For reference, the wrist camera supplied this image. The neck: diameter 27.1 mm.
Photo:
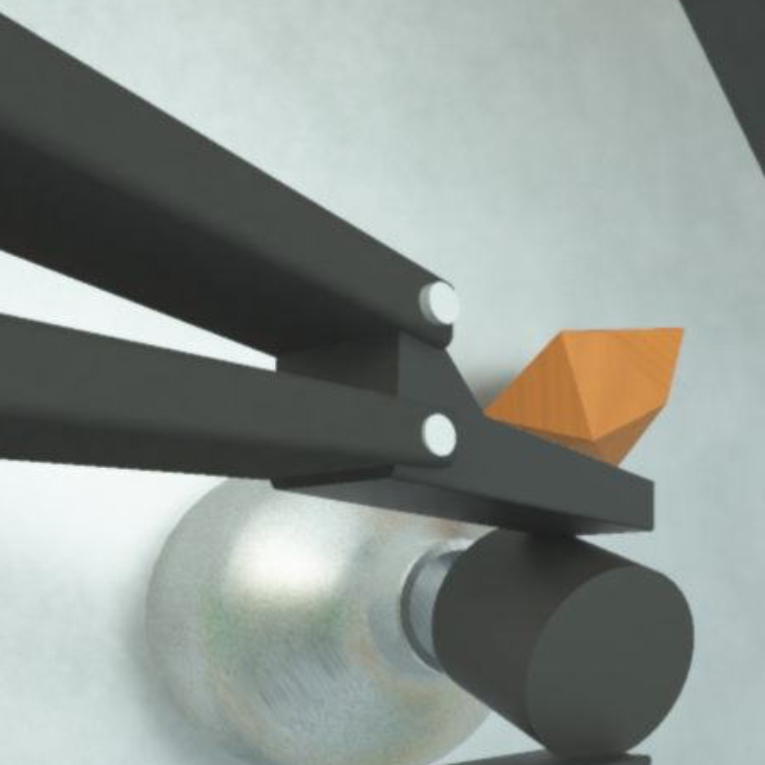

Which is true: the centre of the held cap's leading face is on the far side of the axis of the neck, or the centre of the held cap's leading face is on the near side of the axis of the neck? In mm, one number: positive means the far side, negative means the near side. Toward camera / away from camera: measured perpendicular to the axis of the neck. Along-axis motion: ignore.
-0.8
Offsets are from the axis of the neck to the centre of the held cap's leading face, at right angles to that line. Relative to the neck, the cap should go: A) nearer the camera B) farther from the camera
B
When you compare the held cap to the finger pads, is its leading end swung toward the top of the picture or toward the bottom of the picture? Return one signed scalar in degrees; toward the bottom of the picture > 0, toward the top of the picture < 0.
-18
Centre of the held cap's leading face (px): [516, 610]
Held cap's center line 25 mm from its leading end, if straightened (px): [607, 607]
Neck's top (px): [464, 607]
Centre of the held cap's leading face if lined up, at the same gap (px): [520, 605]
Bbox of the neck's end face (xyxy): [400, 540, 523, 676]
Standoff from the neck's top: 18.5 mm
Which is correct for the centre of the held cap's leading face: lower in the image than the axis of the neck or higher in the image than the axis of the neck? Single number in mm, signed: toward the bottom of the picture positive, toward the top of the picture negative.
0.9
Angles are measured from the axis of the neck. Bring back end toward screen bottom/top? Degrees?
Toward screen top, 18°
